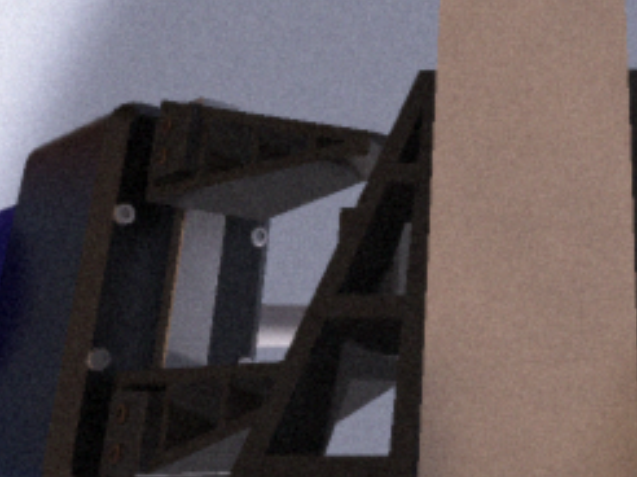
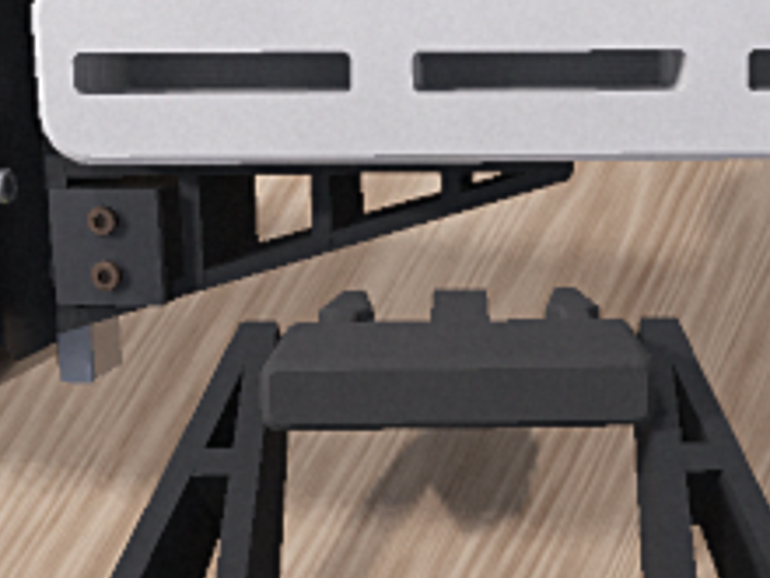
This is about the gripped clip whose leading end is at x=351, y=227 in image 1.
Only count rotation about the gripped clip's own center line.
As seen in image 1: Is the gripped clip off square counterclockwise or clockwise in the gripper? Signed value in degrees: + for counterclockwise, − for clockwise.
0

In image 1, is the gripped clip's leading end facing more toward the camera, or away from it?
toward
